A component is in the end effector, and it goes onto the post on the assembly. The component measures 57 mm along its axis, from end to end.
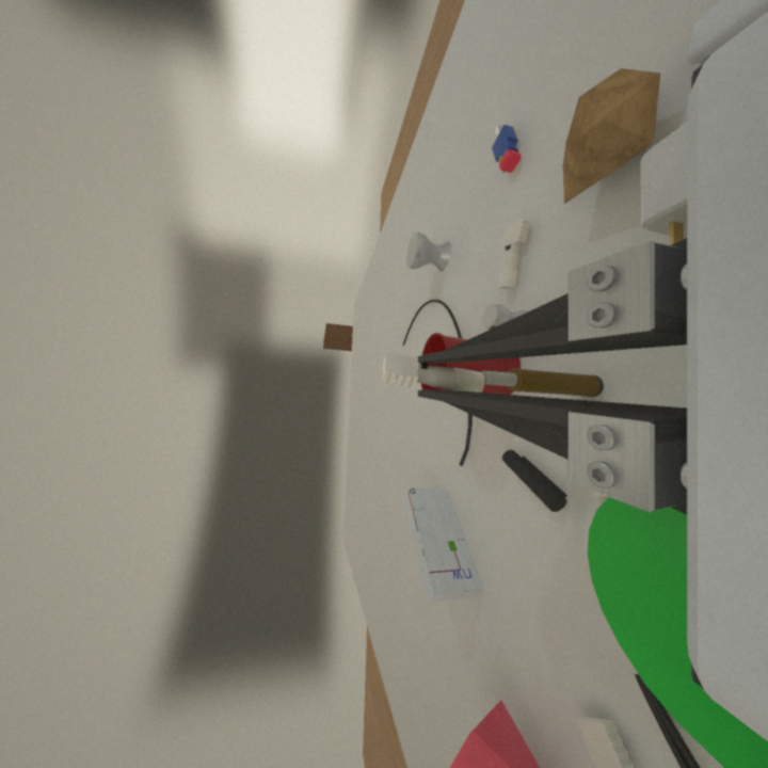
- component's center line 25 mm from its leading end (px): x=438, y=376
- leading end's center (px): x=478, y=384
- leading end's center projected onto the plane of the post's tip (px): x=483, y=384
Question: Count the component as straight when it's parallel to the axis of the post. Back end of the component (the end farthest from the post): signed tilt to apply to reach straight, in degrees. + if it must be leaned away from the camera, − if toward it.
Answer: -9°
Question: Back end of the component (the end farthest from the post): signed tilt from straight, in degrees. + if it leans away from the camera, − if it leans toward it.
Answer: 9°
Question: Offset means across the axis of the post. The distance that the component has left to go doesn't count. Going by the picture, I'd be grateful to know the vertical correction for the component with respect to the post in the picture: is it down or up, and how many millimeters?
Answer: Up, 4.4 mm
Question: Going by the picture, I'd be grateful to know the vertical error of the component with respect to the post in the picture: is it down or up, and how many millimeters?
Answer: Down, 4.4 mm
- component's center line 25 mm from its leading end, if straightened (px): x=439, y=381
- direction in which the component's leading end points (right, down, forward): [0.98, 0.19, 0.07]
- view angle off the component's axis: 66 degrees
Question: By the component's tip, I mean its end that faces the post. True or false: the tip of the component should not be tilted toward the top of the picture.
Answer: False
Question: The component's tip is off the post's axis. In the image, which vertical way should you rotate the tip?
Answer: Up
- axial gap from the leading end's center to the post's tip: 3.1 mm
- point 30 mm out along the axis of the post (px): x=437, y=373
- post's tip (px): x=483, y=377
